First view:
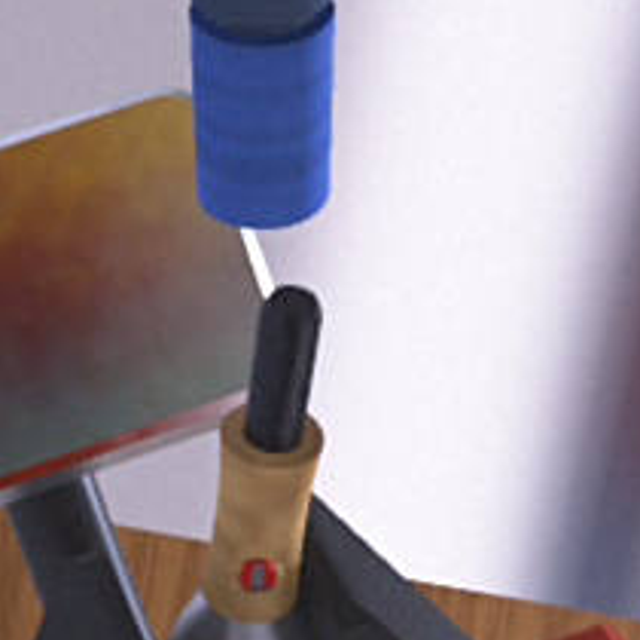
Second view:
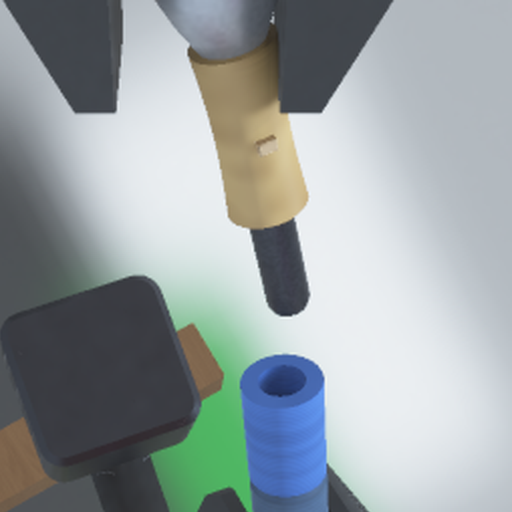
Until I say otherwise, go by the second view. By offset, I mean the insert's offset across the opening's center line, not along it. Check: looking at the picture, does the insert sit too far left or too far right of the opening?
Too far right

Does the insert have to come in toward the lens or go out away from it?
in

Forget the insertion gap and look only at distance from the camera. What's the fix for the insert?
Move it toward the camera.

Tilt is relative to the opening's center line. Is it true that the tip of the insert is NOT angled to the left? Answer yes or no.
yes

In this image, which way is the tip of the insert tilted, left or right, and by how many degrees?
Right, 8 degrees

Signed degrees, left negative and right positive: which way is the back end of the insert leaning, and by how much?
-8°
